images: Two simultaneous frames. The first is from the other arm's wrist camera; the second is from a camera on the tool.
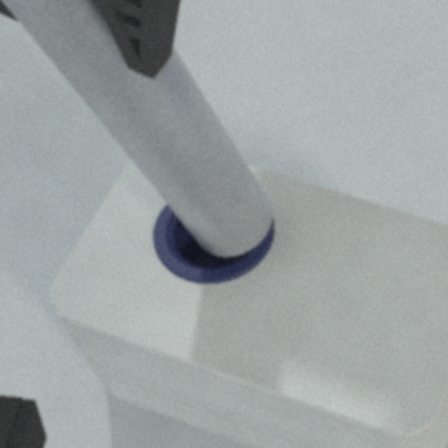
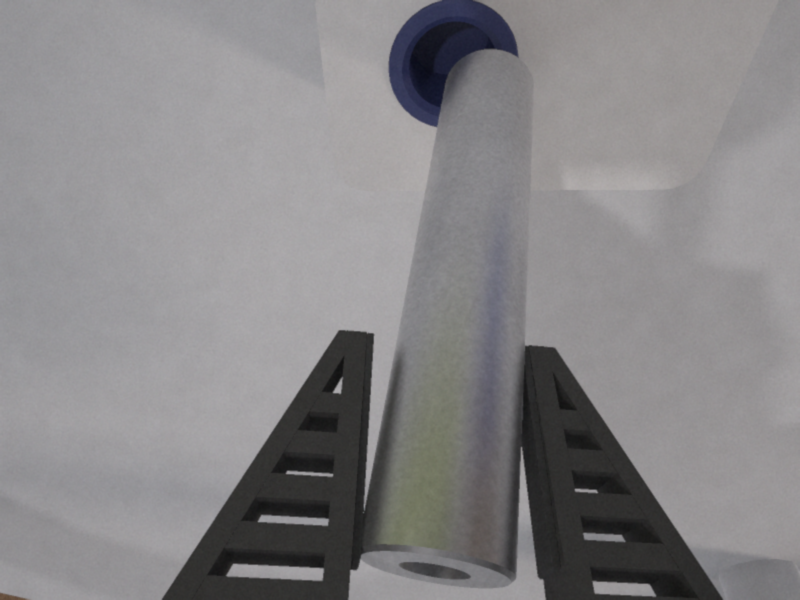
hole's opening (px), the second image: [453, 70]
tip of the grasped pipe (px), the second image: [488, 90]
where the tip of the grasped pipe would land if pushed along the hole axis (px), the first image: [239, 240]
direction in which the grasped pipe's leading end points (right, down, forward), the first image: [0.20, 0.36, 0.91]
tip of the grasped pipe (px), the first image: [233, 220]
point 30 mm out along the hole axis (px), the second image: [462, 145]
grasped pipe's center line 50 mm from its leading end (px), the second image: [466, 285]
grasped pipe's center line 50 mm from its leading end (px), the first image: [128, 72]
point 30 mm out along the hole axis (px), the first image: [185, 143]
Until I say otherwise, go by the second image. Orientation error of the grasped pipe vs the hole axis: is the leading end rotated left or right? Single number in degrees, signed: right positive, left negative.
10
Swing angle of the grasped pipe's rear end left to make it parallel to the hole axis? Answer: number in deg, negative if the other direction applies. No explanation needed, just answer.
-10
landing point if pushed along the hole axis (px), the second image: [485, 73]
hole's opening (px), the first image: [213, 229]
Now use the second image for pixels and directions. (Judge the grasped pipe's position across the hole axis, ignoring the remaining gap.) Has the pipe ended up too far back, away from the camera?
Yes
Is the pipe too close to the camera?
No.
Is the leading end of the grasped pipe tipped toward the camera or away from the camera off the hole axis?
toward
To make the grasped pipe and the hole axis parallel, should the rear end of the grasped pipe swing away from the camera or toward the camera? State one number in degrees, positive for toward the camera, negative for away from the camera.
6
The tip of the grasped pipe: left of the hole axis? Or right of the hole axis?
right
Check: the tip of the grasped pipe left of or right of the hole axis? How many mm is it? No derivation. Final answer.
right, 6 mm
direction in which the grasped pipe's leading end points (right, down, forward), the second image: [0.16, -0.81, 0.57]
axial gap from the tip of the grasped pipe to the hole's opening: 8 mm
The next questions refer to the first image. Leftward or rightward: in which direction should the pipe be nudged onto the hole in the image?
Leftward
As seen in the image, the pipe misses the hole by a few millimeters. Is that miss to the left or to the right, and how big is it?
To the right, 5 mm
